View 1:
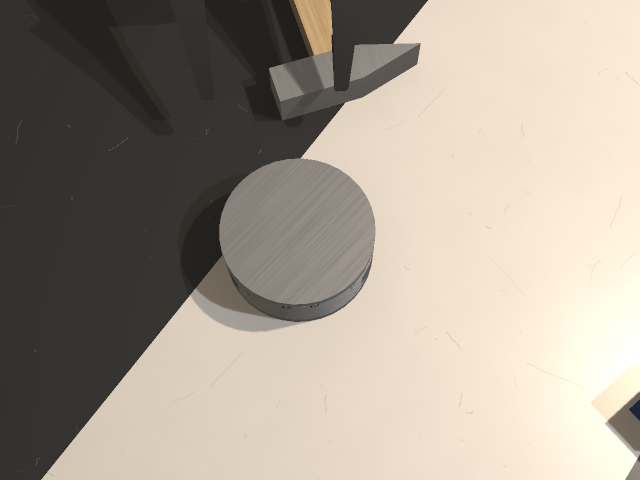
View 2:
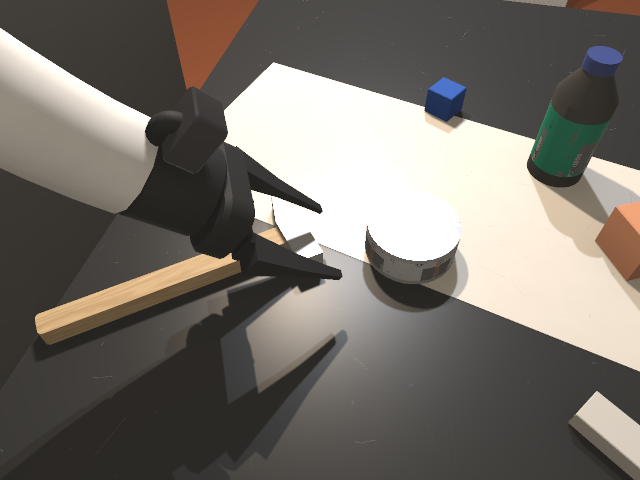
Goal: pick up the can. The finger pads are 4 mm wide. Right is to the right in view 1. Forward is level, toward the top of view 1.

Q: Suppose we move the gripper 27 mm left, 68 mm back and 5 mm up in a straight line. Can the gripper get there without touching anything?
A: Yes.
